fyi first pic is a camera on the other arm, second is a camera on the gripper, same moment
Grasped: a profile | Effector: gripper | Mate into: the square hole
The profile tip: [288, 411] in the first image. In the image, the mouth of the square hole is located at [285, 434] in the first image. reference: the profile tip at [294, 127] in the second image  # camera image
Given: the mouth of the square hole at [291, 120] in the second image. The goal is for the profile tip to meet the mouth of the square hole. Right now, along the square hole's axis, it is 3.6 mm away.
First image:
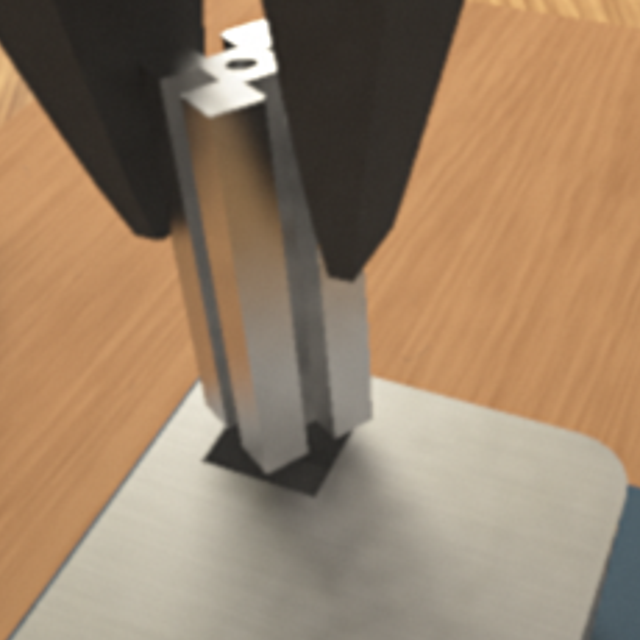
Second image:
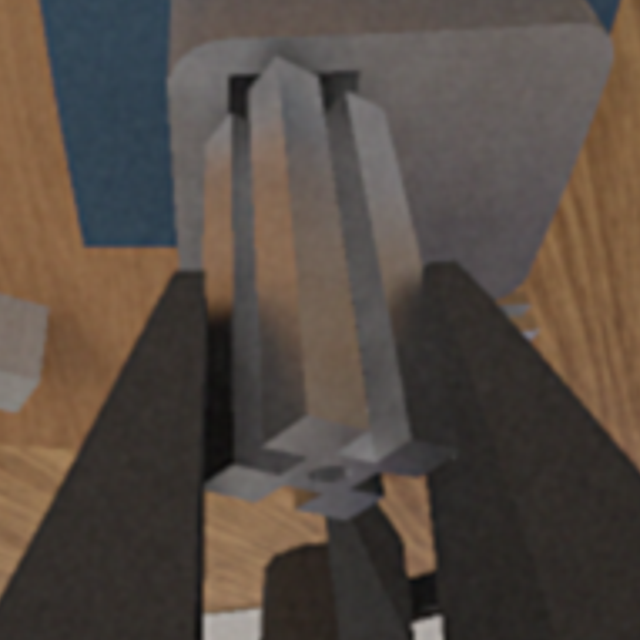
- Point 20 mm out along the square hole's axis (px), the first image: [271, 346]
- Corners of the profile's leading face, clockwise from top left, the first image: [205, 404], [306, 357], [373, 419], [267, 473]
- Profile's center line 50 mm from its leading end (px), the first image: [250, 128]
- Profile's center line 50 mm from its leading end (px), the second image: [322, 408]
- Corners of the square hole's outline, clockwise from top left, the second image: [227, 74], [360, 70], [347, 160], [227, 165]
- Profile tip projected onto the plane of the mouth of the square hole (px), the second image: [292, 112]
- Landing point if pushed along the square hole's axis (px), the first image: [290, 426]
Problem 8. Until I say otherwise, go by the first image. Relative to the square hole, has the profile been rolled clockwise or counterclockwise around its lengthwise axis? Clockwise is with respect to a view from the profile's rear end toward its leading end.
Clockwise
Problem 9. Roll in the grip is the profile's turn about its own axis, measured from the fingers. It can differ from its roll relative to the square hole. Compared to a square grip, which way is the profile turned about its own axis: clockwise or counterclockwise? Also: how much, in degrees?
Clockwise, 32 degrees
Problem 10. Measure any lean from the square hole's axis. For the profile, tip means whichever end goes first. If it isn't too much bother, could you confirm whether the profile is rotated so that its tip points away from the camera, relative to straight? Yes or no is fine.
No
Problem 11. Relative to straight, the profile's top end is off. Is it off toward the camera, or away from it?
away
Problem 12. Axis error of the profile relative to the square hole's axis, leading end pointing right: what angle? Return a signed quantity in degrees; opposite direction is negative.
-1
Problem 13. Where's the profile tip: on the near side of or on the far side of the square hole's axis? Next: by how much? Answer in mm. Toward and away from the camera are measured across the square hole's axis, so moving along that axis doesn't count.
Far side, 2 mm
